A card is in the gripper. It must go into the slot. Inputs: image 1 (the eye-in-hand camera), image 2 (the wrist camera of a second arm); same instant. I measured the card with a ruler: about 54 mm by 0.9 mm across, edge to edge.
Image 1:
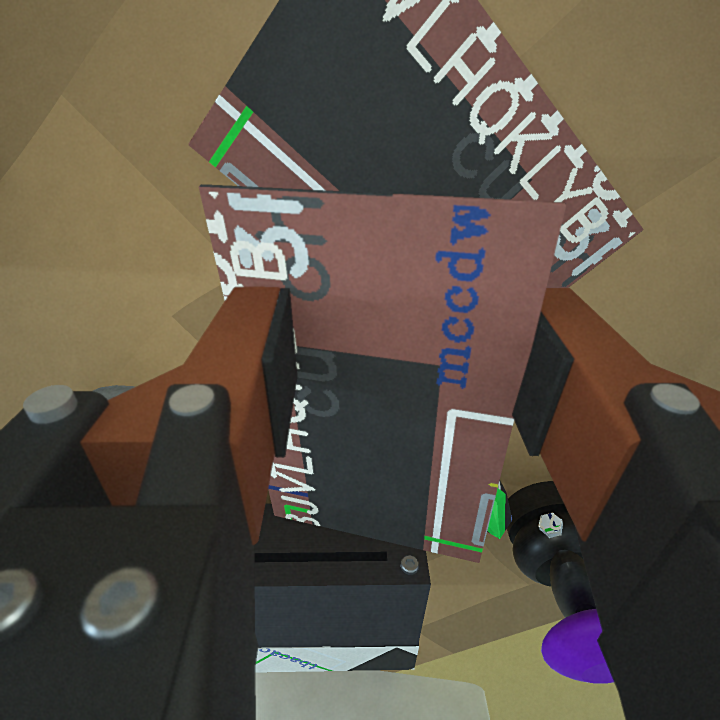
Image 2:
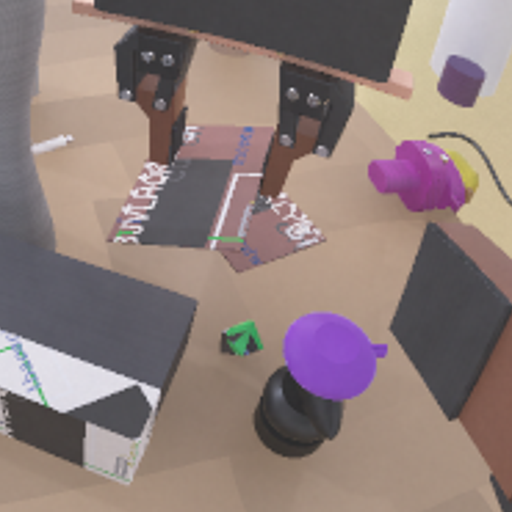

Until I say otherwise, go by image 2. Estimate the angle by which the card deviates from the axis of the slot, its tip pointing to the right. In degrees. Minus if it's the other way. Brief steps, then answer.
Tip at (171, 246)
50 mm back along its center line: (201, 169)
If it were straight, that would be at (206, 170)
The difference has a component of 4.5 px to the left
At about 2.32 px/mm, that's 4.5 / 2.32 = 1.9 mm
Its tail end leans asin(1.9 / 50) = 2° that way, so its tip points to the right
Answer: 2
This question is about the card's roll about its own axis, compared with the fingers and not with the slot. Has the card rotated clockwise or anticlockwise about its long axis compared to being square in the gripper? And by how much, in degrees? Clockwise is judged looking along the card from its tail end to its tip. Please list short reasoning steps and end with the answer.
Across its tip, its midline runs from (109, 241) to (237, 251)
Square in the fingers, that would run from (107, 227) to (236, 265)
So it's rolled about 16° clockwise
Answer: Clockwise, 16°
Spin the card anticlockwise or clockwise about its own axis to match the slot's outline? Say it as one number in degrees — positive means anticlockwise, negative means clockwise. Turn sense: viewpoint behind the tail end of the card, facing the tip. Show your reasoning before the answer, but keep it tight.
Across its tip, its midline runs from (109, 241) to (237, 251)
Matched to the slot, that would run from (107, 227) to (236, 265)
So it's rolled about 16° clockwise
Answer: 16
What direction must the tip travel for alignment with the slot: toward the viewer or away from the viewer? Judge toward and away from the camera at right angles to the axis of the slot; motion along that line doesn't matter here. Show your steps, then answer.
Image 2: tip at (171, 246), slot at (93, 280)
Image 1: tip at (371, 537), slot at (293, 557)
Let g be the gap along the axis, d the offset away from image 2's camera, and s the offset to the right in image 2
s ≈ 19.8 mm
In image 2 it looks 25.9 mm out along the axis: 0.8 g - 0.61 d + 0.03 s = 25.9
In image 1 it looks 0.7 mm out along the axis: 0.51 g + 0.86 d + 0.03 s = 0.7
Solving: g = 21.8 mm, d = -12.8 mm
Answer: Away
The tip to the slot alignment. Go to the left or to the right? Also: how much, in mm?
Left, 19.8 mm
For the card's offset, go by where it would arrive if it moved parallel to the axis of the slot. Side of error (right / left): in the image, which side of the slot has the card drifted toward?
Right
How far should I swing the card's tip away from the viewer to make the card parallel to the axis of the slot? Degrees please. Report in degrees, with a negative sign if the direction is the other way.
1
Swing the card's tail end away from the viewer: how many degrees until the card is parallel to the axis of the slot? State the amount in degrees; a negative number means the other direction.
-1
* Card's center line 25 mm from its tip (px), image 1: (370, 472)
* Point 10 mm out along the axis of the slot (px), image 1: (290, 538)
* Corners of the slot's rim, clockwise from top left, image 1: (200, 553), (386, 551), (387, 560), (197, 563)
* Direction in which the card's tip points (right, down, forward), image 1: [0.03, 0.81, 0.59]
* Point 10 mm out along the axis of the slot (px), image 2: (103, 262)
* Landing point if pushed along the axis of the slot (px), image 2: (151, 286)
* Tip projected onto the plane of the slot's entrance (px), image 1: (369, 581)
